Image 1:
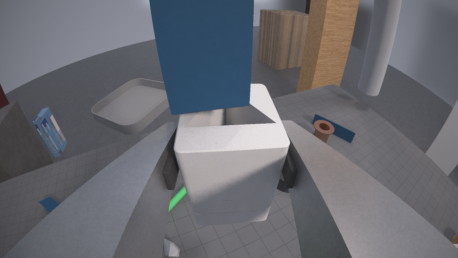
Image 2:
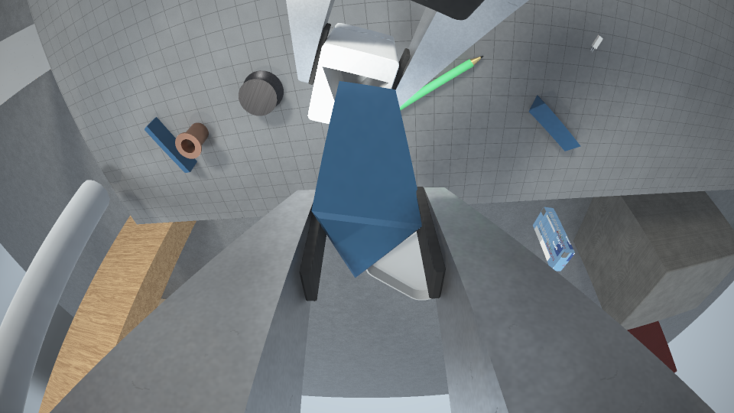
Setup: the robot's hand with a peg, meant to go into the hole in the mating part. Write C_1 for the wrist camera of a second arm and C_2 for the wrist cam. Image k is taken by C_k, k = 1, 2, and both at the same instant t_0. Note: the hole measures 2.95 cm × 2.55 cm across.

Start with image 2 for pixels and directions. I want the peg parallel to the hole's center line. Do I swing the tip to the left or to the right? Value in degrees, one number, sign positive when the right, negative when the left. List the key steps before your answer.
Tip at (364, 99)
50 mm back along its center line: (364, 160)
If it were straight, that would be at (359, 166)
The difference has a component of 4.2 px to the right
At about 3.31 px/mm, that's 4.2 / 3.31 = 1.3 mm
Its rear end leans asin(1.3 / 50) = 1° that way, so its tip points to the left
Answer: 1
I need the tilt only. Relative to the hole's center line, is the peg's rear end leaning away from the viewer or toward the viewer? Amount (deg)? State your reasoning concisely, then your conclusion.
Tip at (364, 99)
50 mm back along its center line: (364, 160)
If it were straight, that would be at (359, 166)
The difference has a component of 6.5 px toward the viewer
At about 2.7 px/mm, that's 6.5 / 2.7 = 2.4 mm
Its rear end leans asin(2.4 / 50) = 3° that way, so its tip points away from the viewer
Answer: toward, 3°
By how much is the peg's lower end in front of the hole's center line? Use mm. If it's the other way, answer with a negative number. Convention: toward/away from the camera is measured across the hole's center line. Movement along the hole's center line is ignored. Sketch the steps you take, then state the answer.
Image 2: tip at (364, 99), hole at (351, 91)
Image 1: tip at (208, 99), hole at (228, 109)
Let g be the gap along the axis, d the offset away from image 2's camera, and s the offset to the right in image 2
s ≈ 6.4 mm
In image 2 it looks 2.2 mm out along the axis: 0.39 g + 0.92 d - 0.05 s = 2.2
In image 1 it looks 3.4 mm out along the axis: 0.83 g + 0.55 d - 0.11 s = 3.4
Solving: g = 4.4 mm, d = 0.9 mm
Answer: -0.9
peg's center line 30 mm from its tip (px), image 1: (201, 6)
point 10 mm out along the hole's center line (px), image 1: (228, 83)
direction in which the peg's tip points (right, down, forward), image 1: [0.01, 0.72, 0.69]
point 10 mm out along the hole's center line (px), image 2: (349, 100)
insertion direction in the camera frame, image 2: [0.02, -0.69, 0.72]
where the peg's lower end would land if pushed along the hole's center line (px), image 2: (365, 95)
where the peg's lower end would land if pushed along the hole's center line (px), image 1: (209, 110)
